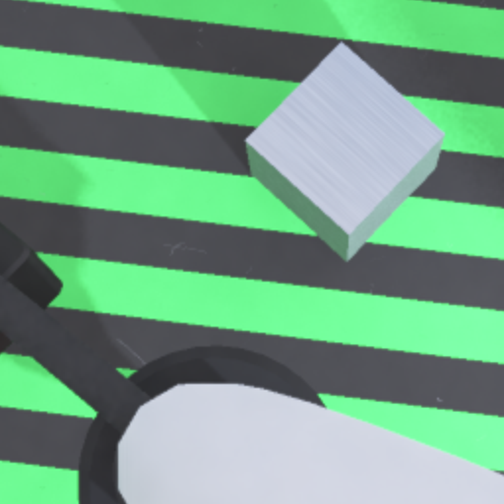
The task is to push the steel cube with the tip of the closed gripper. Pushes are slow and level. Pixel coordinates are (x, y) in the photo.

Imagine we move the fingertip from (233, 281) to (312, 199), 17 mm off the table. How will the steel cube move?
It slides along with almost no turn.
